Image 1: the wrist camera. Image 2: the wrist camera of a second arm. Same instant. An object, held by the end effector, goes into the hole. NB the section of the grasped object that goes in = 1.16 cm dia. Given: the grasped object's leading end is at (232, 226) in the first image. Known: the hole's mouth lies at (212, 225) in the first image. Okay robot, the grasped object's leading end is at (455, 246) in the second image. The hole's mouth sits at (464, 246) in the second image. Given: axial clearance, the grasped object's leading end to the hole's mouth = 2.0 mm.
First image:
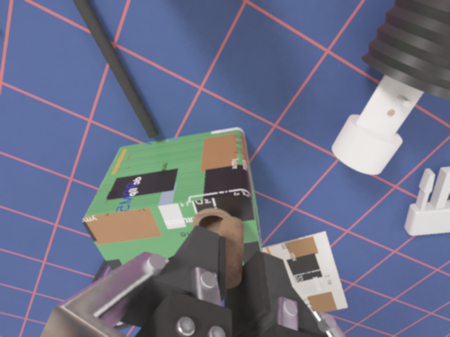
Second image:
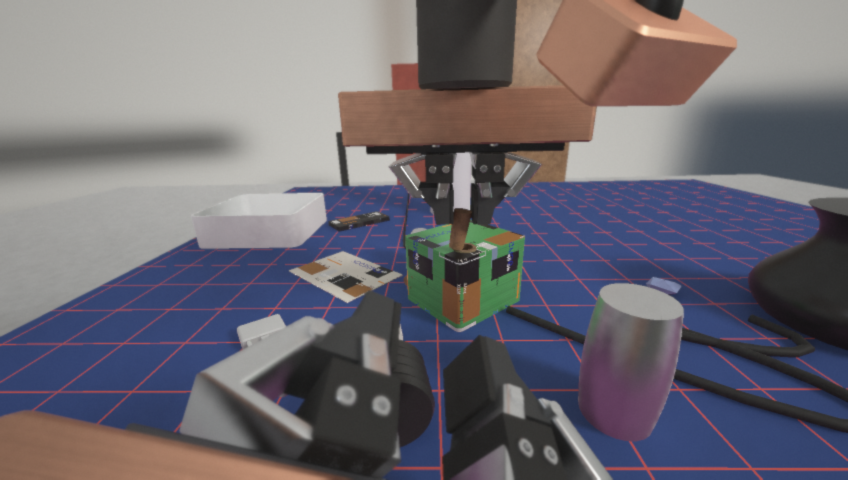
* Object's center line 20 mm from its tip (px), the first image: (226, 261)
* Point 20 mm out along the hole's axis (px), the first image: (211, 264)
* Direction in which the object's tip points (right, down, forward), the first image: [0.13, -0.48, 0.87]
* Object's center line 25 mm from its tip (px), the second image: (462, 213)
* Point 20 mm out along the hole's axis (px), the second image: (464, 220)
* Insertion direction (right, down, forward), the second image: [0.02, 0.94, 0.34]
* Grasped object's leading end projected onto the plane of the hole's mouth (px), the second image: (455, 249)
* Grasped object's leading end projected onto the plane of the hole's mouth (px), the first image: (232, 222)
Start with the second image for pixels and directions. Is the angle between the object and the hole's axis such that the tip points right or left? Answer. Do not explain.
Left
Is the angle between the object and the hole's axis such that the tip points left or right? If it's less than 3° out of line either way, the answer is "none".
Left
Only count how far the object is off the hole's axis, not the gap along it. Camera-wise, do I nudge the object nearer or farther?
farther
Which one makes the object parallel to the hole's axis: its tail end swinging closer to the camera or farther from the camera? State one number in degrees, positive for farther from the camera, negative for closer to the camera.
+1
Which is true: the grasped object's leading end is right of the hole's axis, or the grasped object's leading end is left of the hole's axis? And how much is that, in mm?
Left, 6.0 mm
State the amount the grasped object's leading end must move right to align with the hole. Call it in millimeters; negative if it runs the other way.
+6.0
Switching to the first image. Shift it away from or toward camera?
Away
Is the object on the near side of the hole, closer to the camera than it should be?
Yes
